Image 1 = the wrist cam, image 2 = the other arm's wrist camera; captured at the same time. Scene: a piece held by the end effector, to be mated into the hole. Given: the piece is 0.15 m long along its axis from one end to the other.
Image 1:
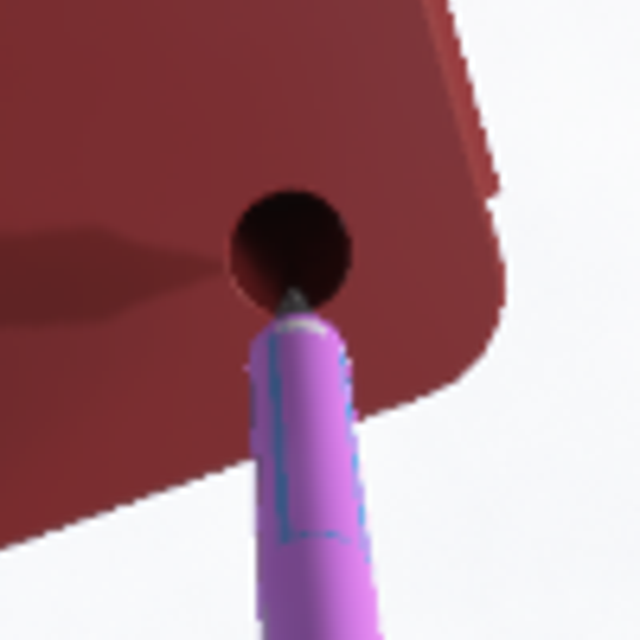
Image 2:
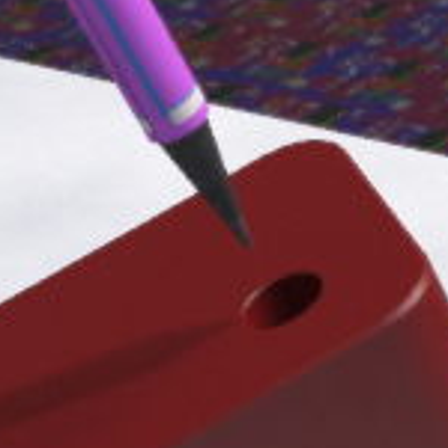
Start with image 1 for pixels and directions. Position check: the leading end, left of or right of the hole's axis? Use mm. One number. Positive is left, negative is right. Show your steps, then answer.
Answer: Leading end at (291, 293), hole at (289, 254)
Gap along the axis ≈ 8.8 mm
Pushed straight in, it lands at (288, 262)
Its miss has a component of 1.1 px left
Scale that way ≈ 11.33 px/mm
Offset = 1.1 / 11.33 = 0.1 mm
=> 0.1
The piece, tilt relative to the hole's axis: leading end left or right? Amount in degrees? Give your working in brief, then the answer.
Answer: Leading end at (291, 293)
50 mm back along its center line: (309, 510)
If it were straight, that would be at (312, 513)
The difference has a component of 2.5 px left
At about 14.09 px/mm, that's 2.5 / 14.09 = 0.2 mm
Its rear end leans asin(0.2 / 50) = 0° that way
=> 0 deg
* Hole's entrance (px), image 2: (281, 300)
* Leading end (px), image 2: (249, 247)
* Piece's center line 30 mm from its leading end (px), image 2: (132, 41)
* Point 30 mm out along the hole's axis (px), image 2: (169, 102)
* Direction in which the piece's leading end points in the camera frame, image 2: [0.40, 0.74, 0.54]
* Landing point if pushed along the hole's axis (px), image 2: (281, 303)
